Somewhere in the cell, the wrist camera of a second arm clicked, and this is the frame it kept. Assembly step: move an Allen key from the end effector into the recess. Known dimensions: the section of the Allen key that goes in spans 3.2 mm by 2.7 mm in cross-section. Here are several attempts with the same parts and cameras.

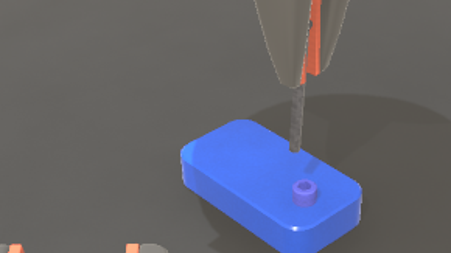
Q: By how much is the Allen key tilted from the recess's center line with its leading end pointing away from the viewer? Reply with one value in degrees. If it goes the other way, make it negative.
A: -5.4
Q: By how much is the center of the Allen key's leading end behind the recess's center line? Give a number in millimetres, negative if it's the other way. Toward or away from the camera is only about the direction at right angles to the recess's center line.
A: 3.1
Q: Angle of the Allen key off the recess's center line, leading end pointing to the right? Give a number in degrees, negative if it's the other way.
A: -3.6
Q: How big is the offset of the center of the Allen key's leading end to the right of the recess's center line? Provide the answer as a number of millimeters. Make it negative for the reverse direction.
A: -2.9
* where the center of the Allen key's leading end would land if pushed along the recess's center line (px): (294, 178)
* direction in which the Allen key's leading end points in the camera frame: [-0.05, 0.77, 0.63]
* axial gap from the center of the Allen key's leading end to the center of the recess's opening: 9.7 mm

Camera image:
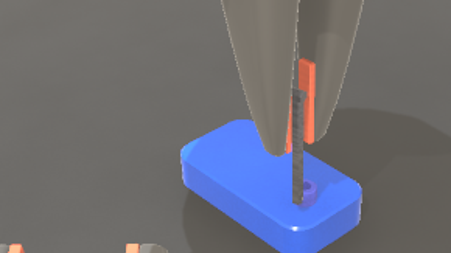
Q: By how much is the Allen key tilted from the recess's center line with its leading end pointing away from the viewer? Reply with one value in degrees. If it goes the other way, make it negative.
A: 8.3
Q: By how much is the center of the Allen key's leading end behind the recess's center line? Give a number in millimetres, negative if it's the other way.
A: -7.2
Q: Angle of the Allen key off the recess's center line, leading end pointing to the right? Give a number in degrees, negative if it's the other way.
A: 0.0
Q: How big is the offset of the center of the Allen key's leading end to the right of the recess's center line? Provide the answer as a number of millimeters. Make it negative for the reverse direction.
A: -1.9
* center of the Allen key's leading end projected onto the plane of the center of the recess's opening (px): (297, 202)
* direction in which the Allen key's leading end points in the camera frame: [0.02, 0.60, 0.80]
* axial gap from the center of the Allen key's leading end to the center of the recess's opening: 0.3 mm
